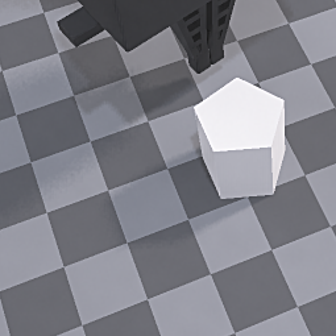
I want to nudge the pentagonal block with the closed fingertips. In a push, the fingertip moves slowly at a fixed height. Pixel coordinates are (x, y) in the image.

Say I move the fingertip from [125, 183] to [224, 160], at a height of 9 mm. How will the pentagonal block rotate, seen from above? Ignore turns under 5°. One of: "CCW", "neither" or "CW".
neither
